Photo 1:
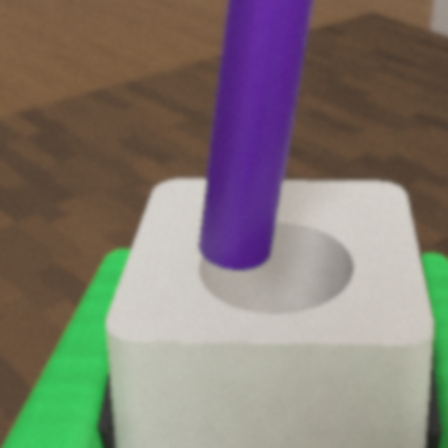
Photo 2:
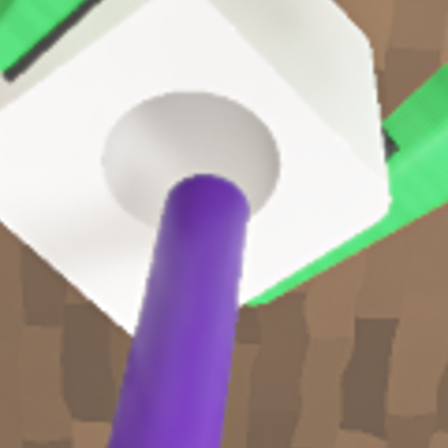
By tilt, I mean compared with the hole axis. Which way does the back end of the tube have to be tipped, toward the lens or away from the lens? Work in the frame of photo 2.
Away from the lens

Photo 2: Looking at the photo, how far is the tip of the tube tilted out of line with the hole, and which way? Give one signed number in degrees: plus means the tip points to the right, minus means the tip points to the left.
4°

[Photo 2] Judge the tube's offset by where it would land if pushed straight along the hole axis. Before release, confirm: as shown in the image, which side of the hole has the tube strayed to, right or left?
Right

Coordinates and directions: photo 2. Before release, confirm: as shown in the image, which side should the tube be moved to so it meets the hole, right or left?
Left

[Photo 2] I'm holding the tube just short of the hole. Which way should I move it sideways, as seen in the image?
Left.

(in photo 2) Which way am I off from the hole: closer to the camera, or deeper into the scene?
Deeper into the scene.
